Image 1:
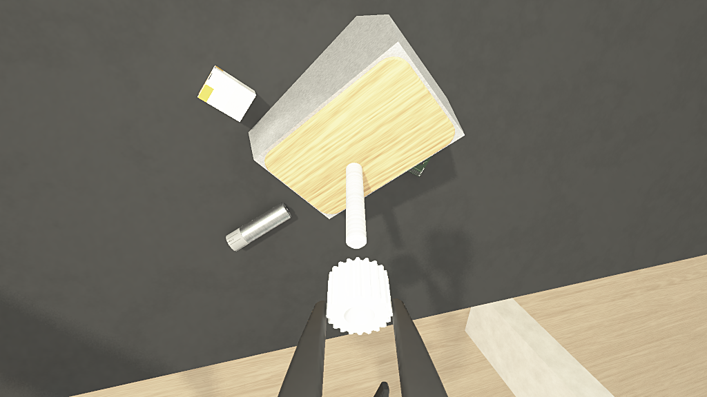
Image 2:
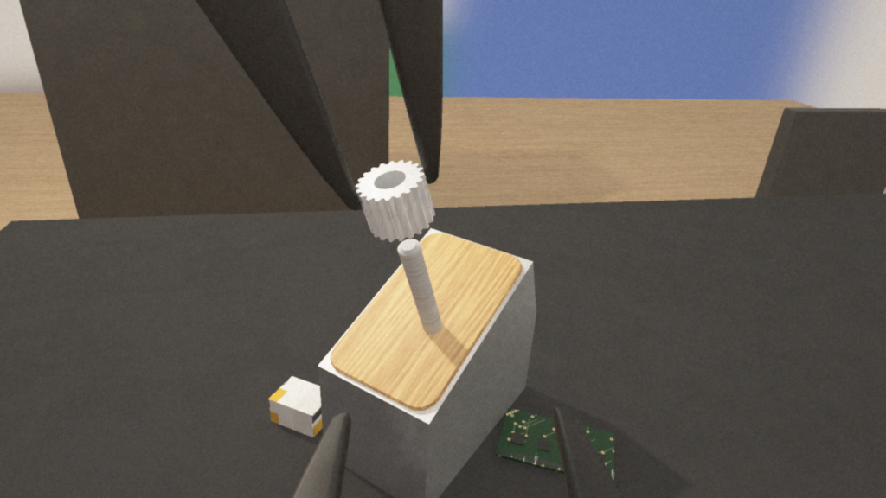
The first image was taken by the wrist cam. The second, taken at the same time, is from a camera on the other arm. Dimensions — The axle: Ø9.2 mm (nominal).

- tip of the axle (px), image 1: (356,244)
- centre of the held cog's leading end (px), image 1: (358,278)
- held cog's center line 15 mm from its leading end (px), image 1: (359,308)
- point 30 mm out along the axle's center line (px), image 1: (358,305)
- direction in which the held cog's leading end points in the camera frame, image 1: [-0.01, -0.59, 0.81]
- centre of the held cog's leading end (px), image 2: (402,220)
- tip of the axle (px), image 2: (408,244)
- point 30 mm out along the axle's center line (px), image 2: (390,186)
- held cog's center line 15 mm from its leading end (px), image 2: (392,187)
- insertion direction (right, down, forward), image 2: [0.16, 0.68, 0.71]
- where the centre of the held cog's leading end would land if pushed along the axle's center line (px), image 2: (411,249)
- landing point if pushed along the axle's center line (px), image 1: (357,248)
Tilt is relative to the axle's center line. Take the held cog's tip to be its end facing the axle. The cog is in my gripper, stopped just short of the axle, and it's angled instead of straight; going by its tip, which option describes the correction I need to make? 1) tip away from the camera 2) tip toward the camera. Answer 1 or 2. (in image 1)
2
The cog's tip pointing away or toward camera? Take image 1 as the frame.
away
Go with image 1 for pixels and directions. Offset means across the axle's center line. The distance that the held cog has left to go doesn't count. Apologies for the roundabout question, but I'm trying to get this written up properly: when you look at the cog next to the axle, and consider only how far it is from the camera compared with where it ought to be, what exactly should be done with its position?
Move it closer to the camera
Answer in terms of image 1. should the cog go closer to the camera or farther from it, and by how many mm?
closer to the camera, 3.0 mm
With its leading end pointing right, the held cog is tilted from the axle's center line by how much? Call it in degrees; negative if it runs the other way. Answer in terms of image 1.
0
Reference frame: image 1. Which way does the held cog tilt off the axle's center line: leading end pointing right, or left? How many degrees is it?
0 degrees
